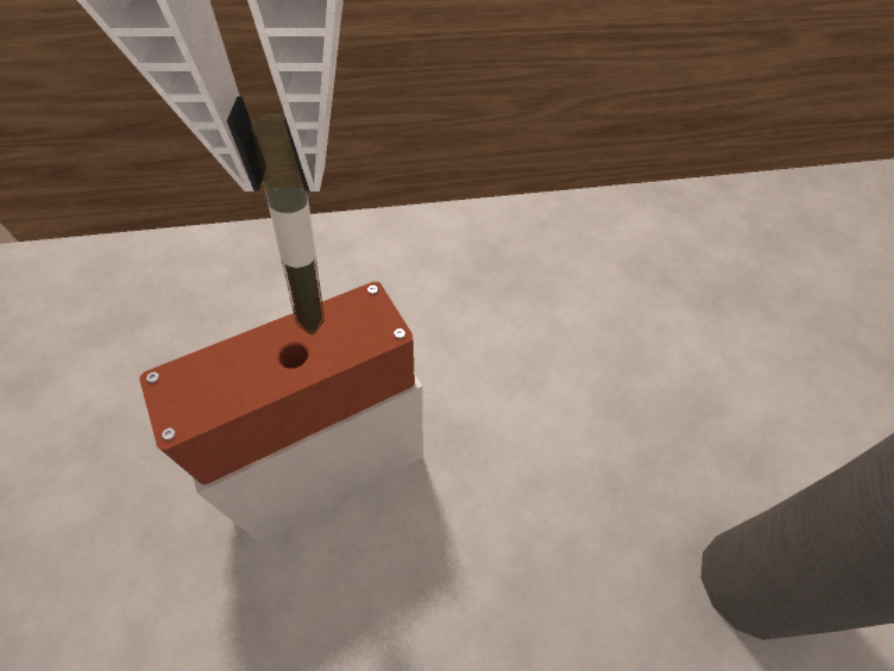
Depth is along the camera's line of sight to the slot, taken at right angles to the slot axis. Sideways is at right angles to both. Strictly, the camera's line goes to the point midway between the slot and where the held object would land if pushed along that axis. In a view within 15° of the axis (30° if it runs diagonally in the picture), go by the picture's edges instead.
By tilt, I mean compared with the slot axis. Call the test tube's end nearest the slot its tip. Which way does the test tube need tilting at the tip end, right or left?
Right
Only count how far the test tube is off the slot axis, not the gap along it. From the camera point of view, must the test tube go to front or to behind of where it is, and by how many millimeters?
To behind, 7 mm
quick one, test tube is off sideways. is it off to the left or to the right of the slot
to the right
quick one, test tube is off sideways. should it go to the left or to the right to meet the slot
to the left
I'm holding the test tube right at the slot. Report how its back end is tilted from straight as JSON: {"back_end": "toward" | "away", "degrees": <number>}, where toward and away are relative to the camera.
{"back_end": "toward", "degrees": 3}
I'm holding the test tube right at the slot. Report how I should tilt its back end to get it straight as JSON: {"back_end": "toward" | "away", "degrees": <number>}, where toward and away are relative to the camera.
{"back_end": "away", "degrees": 3}
